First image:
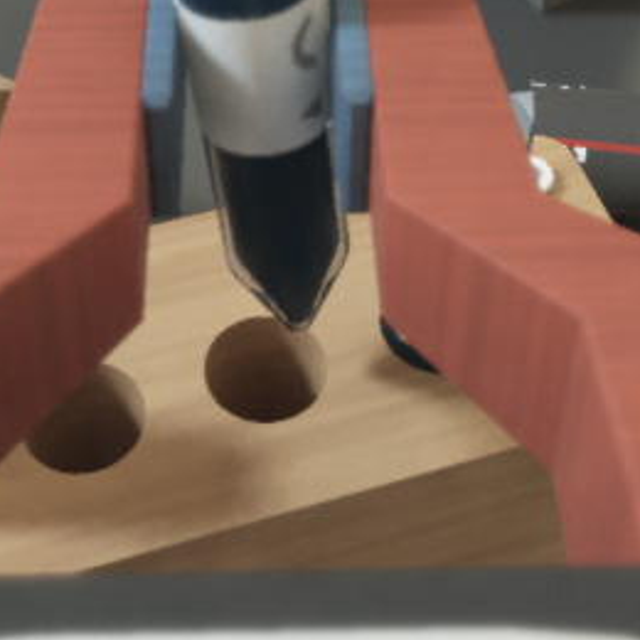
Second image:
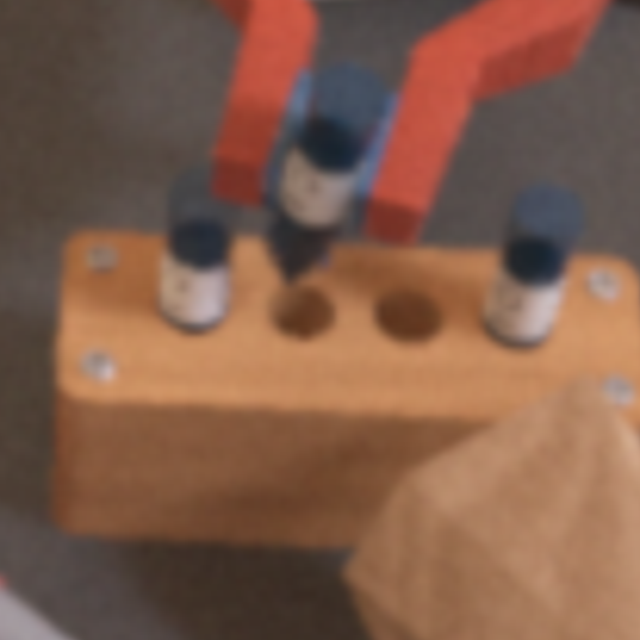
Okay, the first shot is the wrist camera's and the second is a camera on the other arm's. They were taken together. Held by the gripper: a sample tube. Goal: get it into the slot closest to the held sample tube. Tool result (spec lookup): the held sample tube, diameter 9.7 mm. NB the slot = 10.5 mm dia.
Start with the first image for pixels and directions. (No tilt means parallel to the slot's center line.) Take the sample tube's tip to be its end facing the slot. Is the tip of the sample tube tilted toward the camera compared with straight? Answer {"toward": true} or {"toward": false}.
{"toward": true}

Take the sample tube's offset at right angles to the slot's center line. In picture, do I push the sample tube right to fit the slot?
No

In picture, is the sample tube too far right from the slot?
Yes

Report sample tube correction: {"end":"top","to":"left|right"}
{"end":"top","to":"right"}
